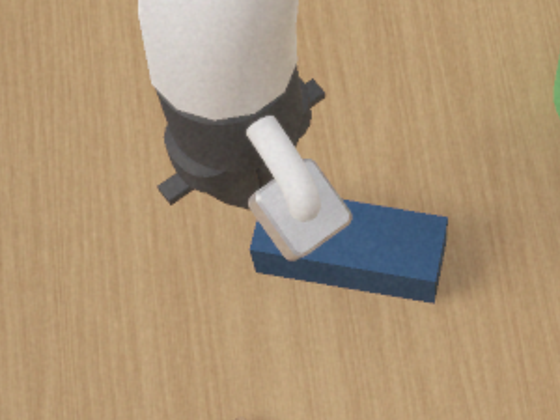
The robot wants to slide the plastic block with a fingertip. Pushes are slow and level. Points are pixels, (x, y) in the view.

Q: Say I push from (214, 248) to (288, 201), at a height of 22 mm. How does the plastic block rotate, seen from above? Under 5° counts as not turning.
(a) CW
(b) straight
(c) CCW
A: a
